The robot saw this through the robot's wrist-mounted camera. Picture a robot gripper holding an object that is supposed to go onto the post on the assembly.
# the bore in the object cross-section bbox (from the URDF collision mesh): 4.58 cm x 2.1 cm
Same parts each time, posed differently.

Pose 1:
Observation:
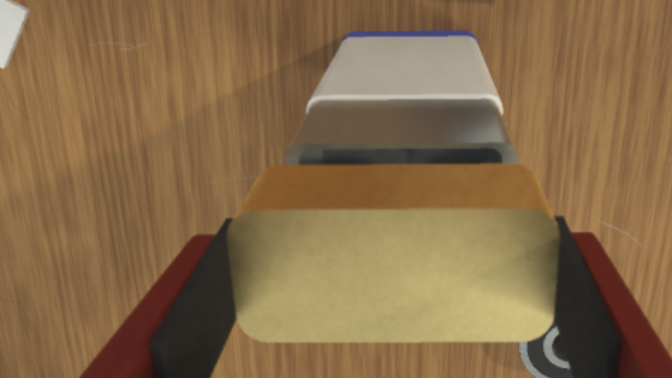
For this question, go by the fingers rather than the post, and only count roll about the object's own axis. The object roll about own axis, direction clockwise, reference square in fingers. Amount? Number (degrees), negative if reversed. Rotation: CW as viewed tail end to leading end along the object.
0
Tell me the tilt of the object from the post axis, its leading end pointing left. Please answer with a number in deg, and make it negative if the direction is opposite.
0
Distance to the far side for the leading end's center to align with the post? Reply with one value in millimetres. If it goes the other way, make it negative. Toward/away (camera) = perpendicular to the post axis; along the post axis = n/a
0.0
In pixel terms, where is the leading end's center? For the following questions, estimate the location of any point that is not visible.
(397, 224)
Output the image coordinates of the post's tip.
(401, 188)
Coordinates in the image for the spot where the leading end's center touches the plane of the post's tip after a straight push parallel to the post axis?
(400, 188)
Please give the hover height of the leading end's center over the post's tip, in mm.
12.3 mm

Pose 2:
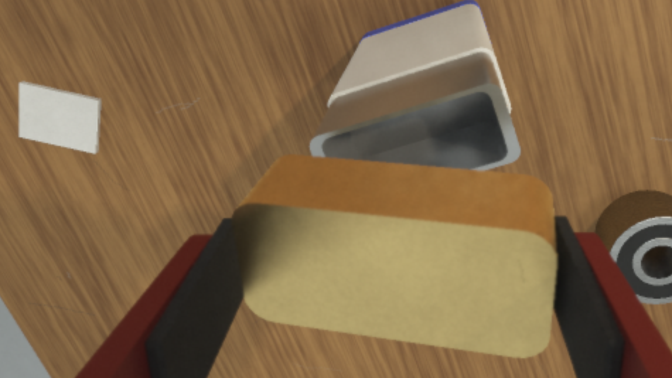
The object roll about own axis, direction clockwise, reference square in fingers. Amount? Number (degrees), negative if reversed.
-1
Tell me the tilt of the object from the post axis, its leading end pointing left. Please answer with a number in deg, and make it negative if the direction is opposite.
-8
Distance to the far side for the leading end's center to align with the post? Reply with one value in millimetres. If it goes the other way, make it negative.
-0.2
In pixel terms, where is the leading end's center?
(406, 221)
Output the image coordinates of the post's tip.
(414, 149)
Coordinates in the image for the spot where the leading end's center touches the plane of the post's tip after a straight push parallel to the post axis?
(414, 150)
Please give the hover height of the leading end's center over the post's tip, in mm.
27.5 mm

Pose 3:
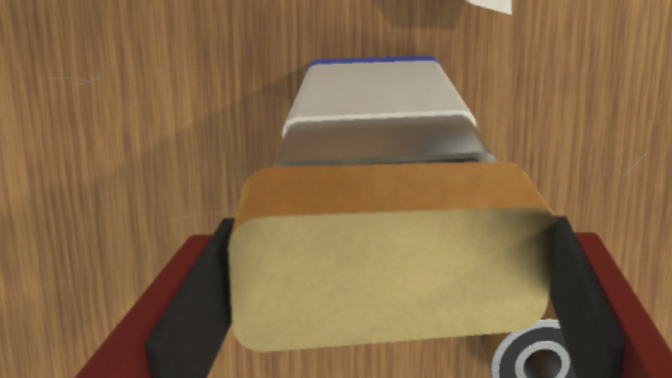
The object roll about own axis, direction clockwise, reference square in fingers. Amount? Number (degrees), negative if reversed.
4
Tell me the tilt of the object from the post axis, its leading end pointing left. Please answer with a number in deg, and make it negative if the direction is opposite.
3
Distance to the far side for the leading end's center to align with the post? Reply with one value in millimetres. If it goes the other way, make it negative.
2.7
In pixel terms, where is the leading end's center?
(389, 223)
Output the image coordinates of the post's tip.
(386, 202)
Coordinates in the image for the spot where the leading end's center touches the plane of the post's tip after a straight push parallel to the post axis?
(385, 190)
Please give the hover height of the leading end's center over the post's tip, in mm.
13.1 mm

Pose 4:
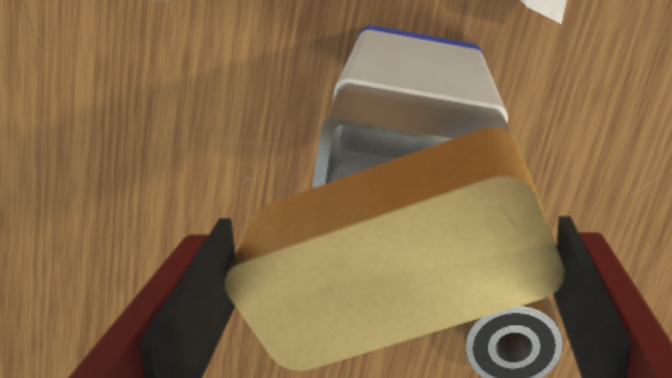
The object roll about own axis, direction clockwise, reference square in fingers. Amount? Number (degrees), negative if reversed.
-21
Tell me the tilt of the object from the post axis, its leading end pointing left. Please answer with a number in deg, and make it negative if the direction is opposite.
1
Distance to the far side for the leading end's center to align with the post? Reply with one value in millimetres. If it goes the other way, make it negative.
4.5
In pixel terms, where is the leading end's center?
(396, 220)
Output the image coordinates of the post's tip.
(416, 173)
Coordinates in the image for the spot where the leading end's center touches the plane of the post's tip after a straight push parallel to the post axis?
(402, 154)
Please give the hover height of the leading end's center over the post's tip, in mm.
26.4 mm

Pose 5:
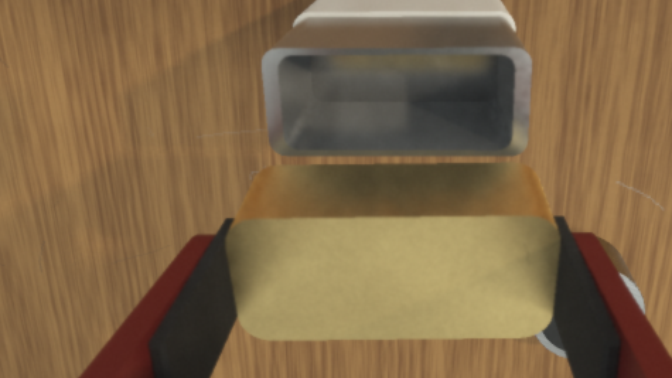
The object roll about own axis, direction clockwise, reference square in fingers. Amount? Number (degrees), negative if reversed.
0
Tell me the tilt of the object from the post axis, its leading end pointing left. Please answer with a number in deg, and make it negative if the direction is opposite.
2
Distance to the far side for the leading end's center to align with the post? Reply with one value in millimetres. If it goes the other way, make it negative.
-20.0
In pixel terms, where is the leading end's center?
(397, 220)
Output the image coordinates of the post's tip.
(396, 103)
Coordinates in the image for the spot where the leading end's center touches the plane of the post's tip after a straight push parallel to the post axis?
(398, 210)
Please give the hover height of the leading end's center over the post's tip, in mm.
3.0 mm

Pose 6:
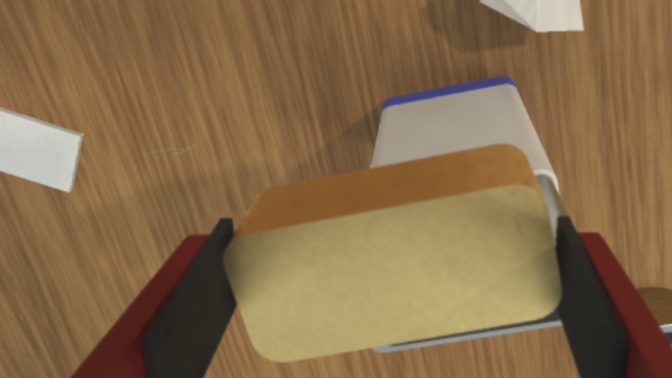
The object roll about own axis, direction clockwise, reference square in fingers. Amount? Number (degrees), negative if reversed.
-11
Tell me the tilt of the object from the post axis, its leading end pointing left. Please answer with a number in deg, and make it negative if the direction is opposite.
1
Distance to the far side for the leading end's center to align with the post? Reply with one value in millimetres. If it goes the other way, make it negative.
19.9
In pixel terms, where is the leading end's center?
(397, 224)
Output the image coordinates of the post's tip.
(471, 298)
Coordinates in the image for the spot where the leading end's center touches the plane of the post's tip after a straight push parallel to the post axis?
(399, 208)
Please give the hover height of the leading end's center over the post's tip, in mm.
5.2 mm

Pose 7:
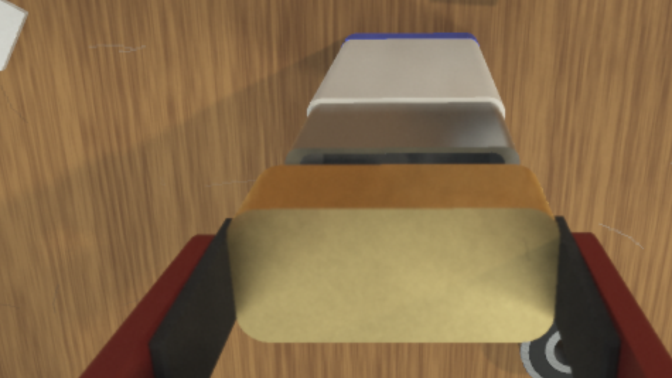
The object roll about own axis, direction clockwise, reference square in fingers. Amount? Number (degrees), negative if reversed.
0
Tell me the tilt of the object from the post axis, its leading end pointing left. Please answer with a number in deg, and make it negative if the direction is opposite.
0
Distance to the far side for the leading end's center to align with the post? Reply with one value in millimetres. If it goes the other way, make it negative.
0.1
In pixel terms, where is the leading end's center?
(397, 224)
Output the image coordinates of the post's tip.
(402, 193)
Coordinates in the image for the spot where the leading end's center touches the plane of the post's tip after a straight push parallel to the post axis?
(400, 193)
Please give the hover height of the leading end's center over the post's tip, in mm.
10.8 mm

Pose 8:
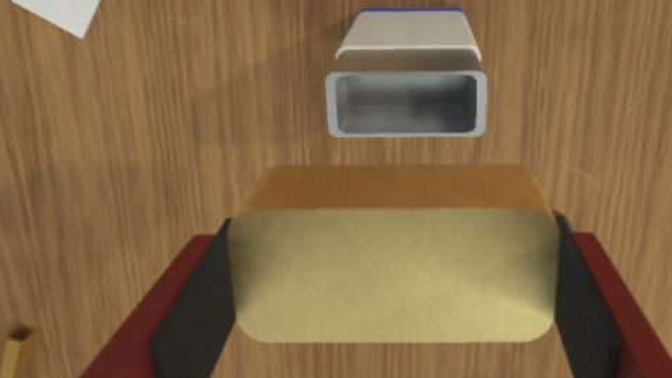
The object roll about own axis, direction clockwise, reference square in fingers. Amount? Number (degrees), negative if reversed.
0
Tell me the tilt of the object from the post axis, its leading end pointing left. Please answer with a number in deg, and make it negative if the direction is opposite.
0
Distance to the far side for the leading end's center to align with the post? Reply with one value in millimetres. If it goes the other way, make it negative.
0.0
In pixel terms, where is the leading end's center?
(397, 224)
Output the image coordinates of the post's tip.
(406, 104)
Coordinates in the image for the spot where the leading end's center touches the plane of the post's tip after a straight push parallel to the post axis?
(406, 104)
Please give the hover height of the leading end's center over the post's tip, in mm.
59.4 mm
